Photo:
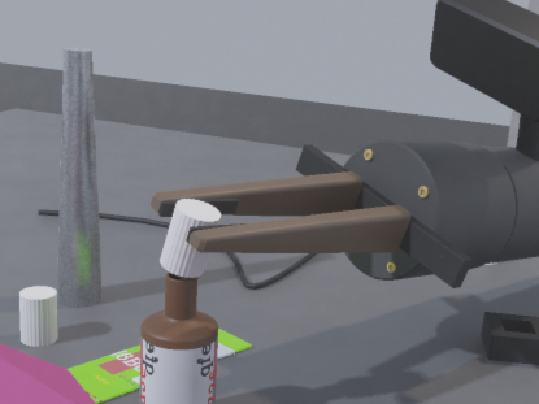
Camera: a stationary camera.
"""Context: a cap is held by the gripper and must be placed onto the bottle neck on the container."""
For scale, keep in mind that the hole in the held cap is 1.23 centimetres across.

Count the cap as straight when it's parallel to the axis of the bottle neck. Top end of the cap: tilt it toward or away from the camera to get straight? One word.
away
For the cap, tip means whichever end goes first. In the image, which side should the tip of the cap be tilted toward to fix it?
Right
